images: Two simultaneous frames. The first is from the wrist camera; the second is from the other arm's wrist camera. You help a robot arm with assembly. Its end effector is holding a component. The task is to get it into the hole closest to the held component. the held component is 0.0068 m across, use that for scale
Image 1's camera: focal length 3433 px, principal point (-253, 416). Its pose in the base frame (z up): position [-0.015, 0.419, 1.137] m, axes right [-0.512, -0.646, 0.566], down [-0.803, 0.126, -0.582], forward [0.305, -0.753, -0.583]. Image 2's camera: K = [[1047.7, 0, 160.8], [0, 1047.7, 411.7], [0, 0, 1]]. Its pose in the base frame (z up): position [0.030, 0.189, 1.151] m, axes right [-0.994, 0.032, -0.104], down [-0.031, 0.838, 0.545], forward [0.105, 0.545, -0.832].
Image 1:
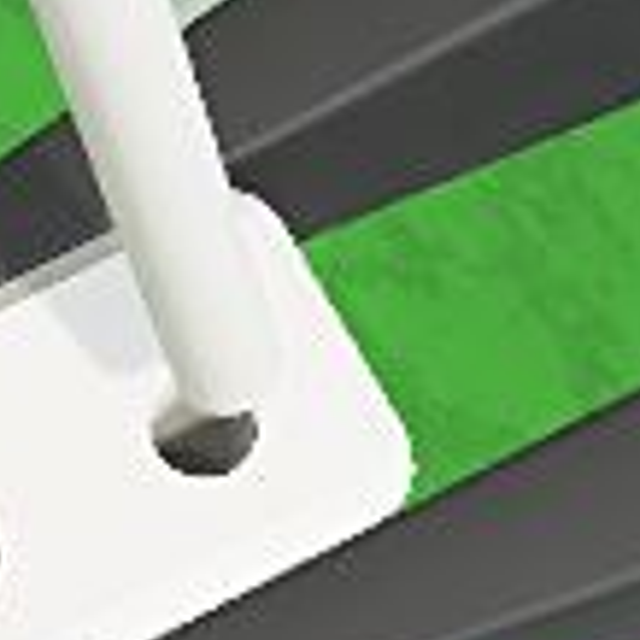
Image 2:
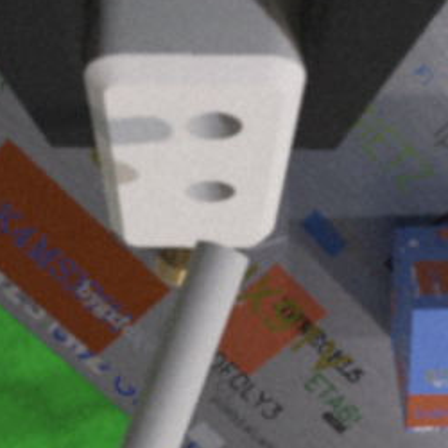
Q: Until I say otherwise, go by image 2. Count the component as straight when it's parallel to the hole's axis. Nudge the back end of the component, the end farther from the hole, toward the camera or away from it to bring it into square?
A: Toward the camera
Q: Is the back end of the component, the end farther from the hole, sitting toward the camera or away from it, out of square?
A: Away from it
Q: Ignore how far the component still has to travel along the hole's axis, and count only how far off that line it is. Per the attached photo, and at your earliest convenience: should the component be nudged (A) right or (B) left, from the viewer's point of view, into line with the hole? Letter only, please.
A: B
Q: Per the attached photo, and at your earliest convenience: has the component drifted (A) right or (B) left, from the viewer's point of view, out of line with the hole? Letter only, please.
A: A
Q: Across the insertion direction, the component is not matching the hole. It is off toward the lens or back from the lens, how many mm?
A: Back from the lens, 1 mm.
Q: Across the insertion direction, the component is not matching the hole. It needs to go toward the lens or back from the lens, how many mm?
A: Toward the lens, 1 mm.
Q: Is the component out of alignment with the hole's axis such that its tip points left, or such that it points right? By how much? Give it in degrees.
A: 20° right
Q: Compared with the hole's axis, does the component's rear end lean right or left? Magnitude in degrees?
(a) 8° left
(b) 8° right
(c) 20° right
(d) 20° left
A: d
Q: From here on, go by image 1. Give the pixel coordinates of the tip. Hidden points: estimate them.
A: (228, 367)
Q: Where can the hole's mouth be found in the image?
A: (202, 426)
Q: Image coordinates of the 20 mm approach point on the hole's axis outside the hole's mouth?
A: (235, 326)
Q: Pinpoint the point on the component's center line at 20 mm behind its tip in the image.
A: (164, 183)
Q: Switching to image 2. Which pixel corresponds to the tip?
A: (222, 251)
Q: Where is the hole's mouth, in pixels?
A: (214, 126)
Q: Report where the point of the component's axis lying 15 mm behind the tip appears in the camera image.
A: (179, 366)
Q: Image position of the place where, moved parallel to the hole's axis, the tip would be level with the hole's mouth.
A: (223, 129)
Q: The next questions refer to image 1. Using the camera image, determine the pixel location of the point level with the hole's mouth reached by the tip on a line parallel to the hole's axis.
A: (202, 445)
